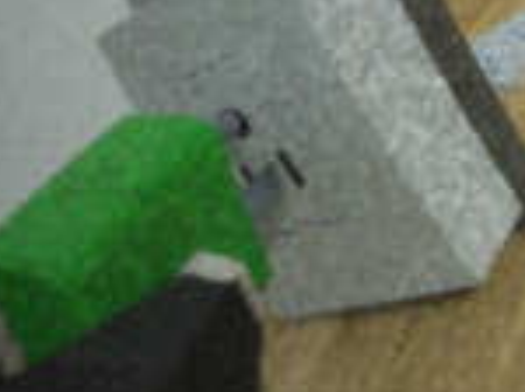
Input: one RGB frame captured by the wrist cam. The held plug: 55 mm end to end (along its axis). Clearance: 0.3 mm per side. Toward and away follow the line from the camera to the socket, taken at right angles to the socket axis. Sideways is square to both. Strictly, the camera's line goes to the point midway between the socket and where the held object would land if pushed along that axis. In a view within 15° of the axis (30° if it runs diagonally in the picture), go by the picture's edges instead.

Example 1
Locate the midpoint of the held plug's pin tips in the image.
[240, 150]
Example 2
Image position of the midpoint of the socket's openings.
[255, 151]
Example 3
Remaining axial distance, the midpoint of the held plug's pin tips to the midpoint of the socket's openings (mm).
2.9 mm
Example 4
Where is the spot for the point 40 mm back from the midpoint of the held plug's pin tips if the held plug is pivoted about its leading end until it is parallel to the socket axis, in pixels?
[99, 294]
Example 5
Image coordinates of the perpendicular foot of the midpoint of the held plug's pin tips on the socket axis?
[246, 160]
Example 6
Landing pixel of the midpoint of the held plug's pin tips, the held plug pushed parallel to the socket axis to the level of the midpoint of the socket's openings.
[249, 142]
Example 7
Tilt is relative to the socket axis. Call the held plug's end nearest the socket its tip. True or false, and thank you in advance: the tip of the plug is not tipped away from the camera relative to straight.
False
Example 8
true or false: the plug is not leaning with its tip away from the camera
false
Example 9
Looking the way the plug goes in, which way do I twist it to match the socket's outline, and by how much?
Counterclockwise, 20°
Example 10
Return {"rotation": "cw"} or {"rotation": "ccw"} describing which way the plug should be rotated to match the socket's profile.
{"rotation": "ccw"}
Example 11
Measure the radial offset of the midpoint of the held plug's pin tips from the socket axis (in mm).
2.0 mm
